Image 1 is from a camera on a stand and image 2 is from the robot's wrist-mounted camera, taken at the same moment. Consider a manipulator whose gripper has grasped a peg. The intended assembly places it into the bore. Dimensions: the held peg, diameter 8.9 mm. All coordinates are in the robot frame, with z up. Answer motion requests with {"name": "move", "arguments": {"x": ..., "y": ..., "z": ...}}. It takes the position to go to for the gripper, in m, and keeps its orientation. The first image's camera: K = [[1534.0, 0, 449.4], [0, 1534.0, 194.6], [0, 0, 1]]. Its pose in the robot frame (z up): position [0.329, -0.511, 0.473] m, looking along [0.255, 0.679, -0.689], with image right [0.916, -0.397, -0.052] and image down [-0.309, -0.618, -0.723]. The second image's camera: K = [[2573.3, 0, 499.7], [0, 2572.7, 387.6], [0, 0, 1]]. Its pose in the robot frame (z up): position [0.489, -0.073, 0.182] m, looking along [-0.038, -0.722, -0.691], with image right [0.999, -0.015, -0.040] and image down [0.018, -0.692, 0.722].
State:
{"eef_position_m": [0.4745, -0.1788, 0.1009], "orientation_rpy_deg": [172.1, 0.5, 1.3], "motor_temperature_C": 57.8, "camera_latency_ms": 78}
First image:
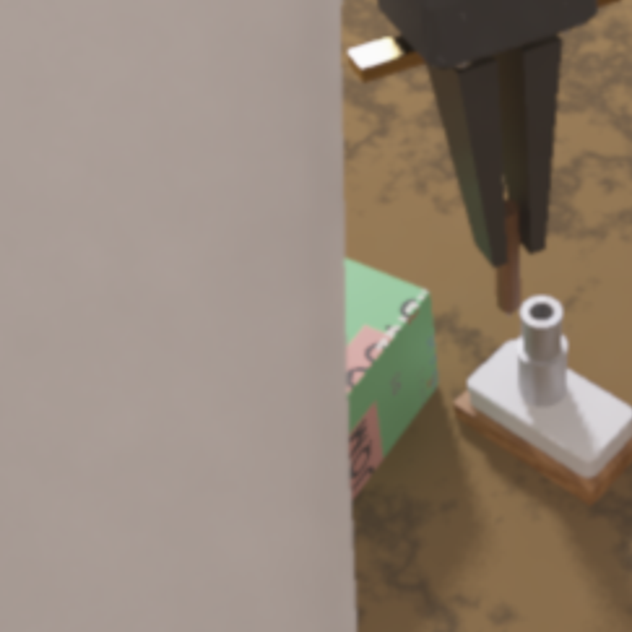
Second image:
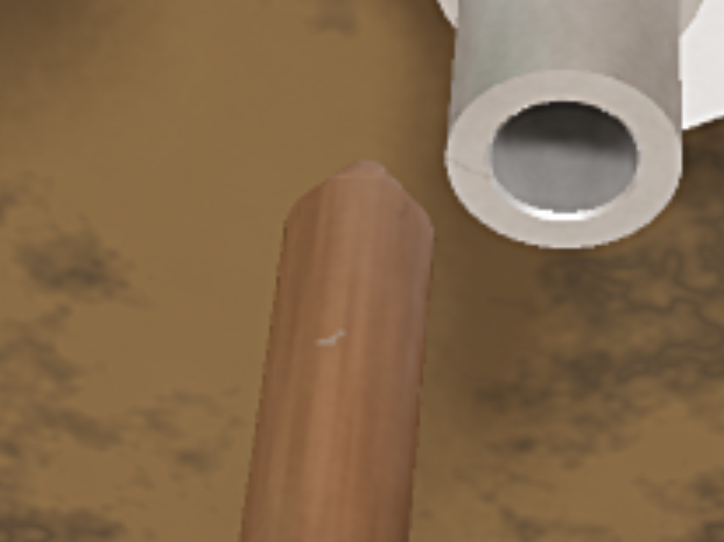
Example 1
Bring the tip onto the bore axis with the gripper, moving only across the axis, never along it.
{"name": "move", "arguments": {"x": 0.4863, "y": -0.1805, "z": 0.1009}}
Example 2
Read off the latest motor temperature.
57.8 C
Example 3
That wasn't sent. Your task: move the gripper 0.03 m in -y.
{"name": "move", "arguments": {"x": 0.4745, "y": -0.2088, "z": 0.1009}}
